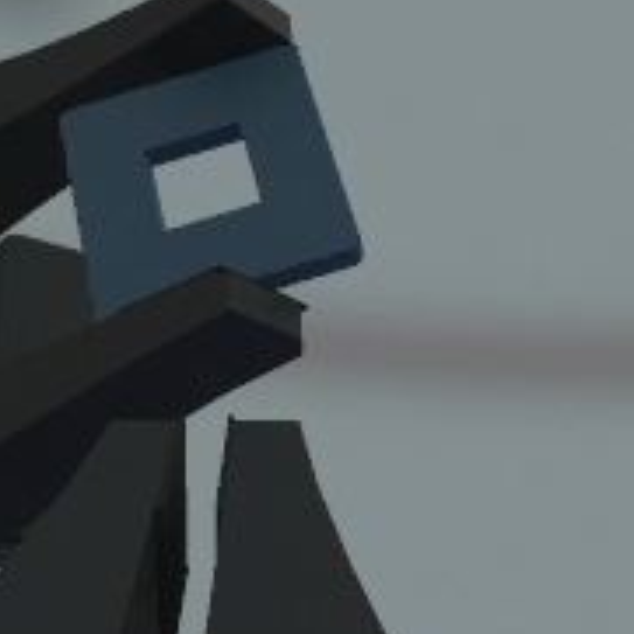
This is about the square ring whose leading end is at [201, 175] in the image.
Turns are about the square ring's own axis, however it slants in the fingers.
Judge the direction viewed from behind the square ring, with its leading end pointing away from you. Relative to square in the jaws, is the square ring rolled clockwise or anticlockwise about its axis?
Clockwise

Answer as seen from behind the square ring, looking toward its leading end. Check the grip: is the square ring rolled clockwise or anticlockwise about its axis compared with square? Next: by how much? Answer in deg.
Clockwise, 13°

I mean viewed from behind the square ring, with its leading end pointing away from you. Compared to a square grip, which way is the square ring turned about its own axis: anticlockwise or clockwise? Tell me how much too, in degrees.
Clockwise, 13°

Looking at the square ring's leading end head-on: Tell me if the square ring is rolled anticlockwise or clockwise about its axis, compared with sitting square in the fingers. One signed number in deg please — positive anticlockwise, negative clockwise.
13
